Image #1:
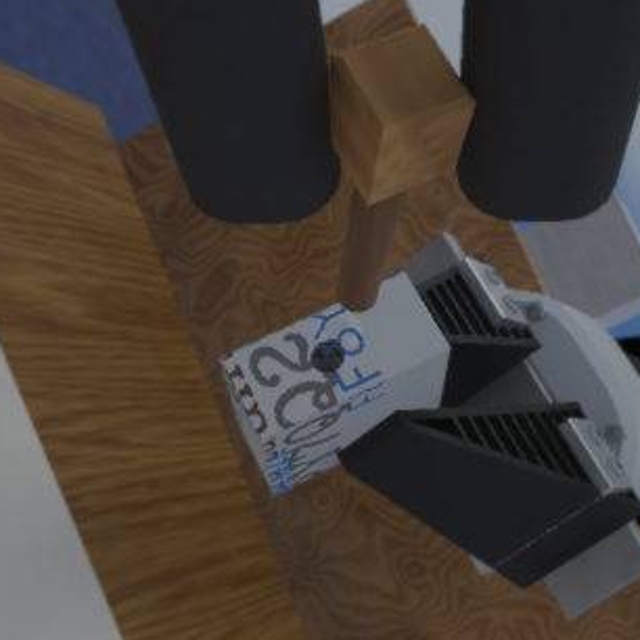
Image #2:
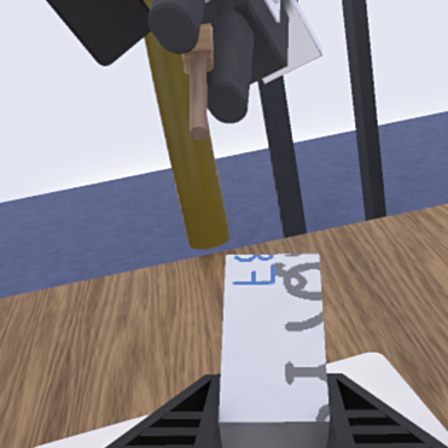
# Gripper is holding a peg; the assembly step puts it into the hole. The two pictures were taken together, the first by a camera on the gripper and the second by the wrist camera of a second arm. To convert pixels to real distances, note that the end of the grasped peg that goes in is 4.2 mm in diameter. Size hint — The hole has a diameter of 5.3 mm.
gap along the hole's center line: 57.0 mm
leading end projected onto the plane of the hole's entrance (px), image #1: [357, 461]
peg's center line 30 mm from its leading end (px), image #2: [197, 52]
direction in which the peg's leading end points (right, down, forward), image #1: [-0.10, 0.44, 0.89]
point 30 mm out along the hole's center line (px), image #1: [320, 267]
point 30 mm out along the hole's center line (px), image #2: [271, 202]
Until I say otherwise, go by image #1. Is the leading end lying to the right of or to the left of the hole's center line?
right
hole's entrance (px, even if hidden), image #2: [273, 318]
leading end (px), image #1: [356, 293]
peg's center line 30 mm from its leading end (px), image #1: [392, 127]
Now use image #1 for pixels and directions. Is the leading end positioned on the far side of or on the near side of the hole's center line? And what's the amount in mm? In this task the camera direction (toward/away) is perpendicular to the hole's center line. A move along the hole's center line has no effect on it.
near side, 17.0 mm
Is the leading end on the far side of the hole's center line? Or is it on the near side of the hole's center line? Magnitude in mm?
near side, 17.0 mm
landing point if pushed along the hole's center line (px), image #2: [181, 330]
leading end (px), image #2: [198, 133]
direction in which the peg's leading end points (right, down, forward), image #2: [0.06, 0.84, -0.54]
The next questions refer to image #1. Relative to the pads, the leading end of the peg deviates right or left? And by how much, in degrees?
left, 8.7 degrees
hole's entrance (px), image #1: [326, 356]
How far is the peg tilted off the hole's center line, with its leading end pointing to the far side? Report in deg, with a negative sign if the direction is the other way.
+1.0
